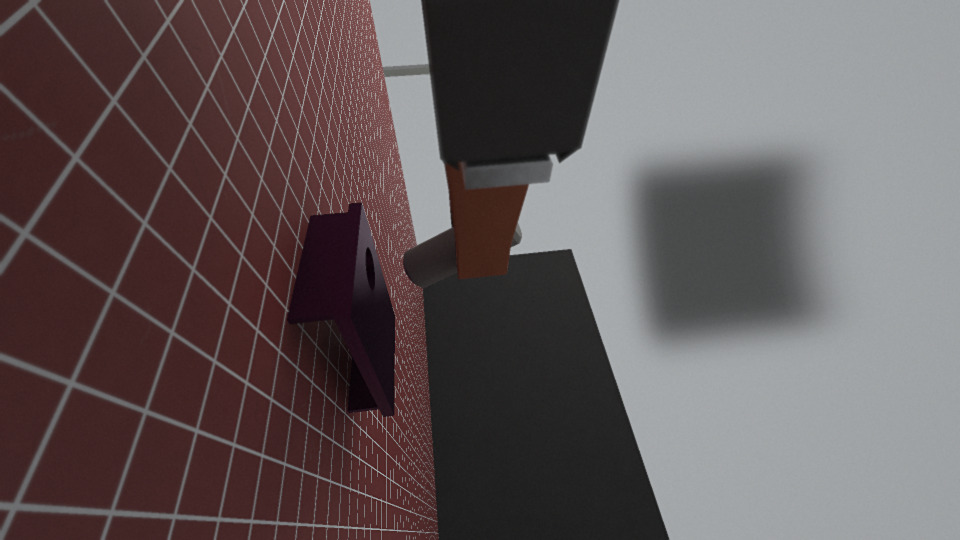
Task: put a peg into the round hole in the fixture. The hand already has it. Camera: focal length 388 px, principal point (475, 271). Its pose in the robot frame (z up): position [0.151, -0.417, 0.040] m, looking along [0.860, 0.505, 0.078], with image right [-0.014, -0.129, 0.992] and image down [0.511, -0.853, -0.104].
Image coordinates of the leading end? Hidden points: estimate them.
(412, 270)
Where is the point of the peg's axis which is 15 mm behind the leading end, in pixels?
(439, 257)
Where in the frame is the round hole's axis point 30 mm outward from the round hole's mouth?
(435, 262)
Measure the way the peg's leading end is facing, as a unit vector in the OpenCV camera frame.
[-0.87, 0.40, 0.30]
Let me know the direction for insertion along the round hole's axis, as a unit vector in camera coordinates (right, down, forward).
[-0.99, 0.10, -0.08]
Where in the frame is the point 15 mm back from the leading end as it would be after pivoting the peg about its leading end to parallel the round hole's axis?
(444, 267)
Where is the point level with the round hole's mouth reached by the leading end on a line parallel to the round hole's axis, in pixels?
(372, 274)
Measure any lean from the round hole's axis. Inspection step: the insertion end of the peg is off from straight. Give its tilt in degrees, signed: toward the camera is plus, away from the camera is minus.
-22°
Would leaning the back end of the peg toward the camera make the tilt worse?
Yes
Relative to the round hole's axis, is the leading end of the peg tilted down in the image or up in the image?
Down
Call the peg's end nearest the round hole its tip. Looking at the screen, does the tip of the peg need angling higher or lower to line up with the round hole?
Higher
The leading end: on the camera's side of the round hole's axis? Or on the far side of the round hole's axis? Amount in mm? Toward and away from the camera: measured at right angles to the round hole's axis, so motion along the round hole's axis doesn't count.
Unclear from this view: probably between 2 mm to the far side and 13 mm to the far side. A closer look or another angle would help.
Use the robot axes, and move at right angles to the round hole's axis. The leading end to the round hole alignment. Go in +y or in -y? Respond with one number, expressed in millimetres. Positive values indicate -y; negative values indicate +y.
0
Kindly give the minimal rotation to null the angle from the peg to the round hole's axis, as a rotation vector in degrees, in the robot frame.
[4, 28, 0]
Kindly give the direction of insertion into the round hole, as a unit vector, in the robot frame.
[0.00, 0.00, -1.00]
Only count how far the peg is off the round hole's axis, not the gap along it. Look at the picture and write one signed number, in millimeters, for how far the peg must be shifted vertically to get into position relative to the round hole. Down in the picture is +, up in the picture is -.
-3 mm
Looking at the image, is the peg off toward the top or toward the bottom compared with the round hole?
It's off toward the bottom of the image.
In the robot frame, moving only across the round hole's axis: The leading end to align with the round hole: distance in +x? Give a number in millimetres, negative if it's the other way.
-5
